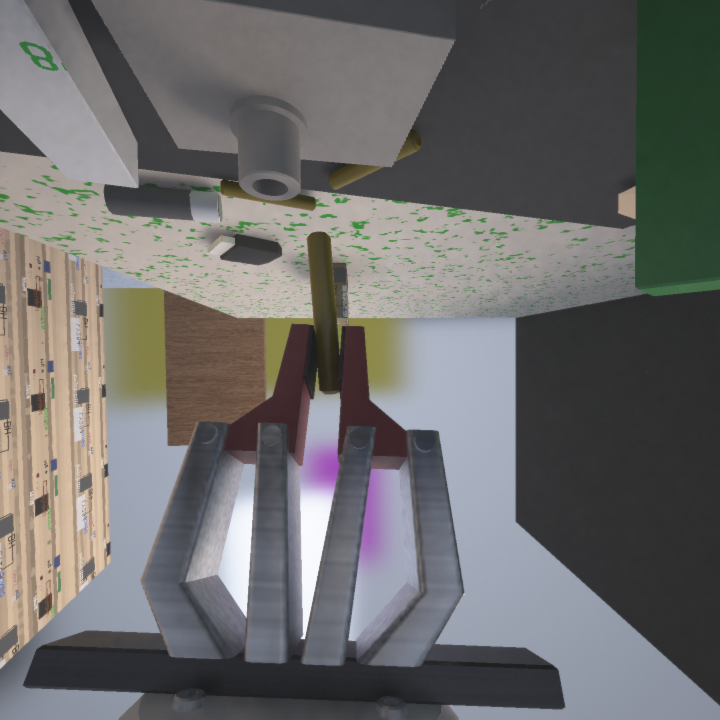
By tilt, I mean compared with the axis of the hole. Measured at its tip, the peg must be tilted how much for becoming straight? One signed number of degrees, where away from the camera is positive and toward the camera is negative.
+3°
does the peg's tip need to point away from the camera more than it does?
yes
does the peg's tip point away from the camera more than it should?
no
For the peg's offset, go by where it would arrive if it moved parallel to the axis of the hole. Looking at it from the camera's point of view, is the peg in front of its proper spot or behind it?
behind
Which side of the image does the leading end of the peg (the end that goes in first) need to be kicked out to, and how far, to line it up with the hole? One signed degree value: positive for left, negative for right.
-4°
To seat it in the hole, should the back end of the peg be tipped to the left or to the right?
left
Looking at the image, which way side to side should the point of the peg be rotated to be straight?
Right
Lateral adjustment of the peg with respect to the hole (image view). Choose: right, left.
Left
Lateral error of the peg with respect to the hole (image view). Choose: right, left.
Right
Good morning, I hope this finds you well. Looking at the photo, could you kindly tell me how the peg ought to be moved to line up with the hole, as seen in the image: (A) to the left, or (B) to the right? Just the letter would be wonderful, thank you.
A
